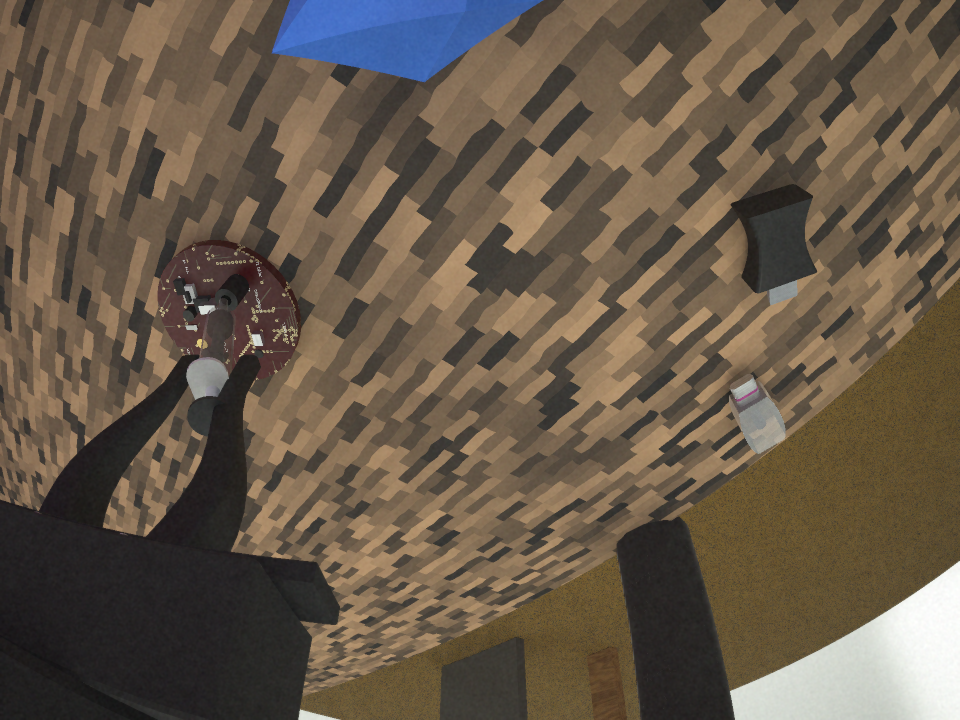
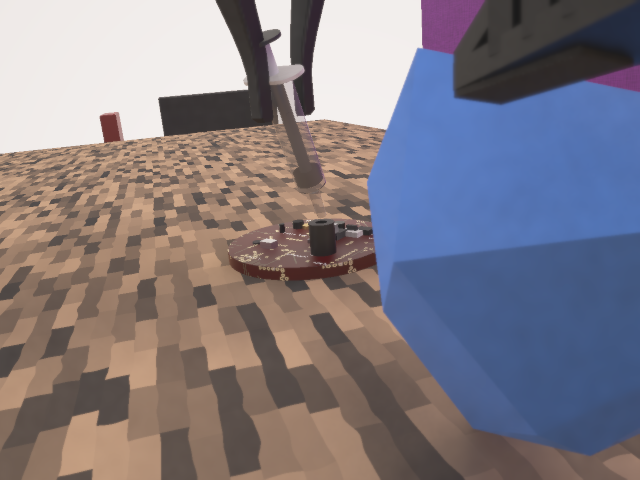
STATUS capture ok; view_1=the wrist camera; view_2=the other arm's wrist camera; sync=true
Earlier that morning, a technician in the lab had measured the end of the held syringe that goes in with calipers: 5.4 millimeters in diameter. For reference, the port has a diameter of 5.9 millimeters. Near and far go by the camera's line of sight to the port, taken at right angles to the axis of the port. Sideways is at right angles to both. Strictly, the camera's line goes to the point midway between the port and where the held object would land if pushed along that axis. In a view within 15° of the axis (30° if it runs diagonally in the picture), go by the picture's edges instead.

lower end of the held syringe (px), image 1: [223, 301]
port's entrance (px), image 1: [226, 300]
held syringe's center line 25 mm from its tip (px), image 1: [219, 327]
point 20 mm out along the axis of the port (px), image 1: [208, 322]
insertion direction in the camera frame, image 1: [0.00, -0.60, 0.80]
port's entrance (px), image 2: [321, 222]
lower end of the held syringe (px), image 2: [322, 215]
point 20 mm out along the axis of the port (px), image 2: [317, 181]
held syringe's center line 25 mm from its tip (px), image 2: [306, 171]
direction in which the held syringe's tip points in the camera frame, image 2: [0.28, 0.78, 0.56]
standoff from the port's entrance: 3.5 mm
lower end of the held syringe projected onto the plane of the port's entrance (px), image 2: [322, 222]
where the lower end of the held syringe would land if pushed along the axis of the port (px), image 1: [226, 298]
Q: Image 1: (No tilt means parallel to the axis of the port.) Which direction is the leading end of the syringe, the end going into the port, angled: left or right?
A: left
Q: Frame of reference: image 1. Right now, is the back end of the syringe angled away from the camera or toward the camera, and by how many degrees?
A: Toward the camera, 17.5 degrees
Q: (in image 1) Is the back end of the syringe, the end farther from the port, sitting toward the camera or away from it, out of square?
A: Toward the camera
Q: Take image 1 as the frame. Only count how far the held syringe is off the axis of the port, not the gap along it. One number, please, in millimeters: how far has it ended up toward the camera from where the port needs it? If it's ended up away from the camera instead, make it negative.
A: +1.1 mm
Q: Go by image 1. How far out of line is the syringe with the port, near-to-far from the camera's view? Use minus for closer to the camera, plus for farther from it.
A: -1.1 mm
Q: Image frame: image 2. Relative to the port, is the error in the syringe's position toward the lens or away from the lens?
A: Toward the lens
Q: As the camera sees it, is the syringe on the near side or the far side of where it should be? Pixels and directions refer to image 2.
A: the near side
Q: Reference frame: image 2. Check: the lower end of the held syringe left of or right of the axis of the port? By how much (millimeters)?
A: 0.7 mm right
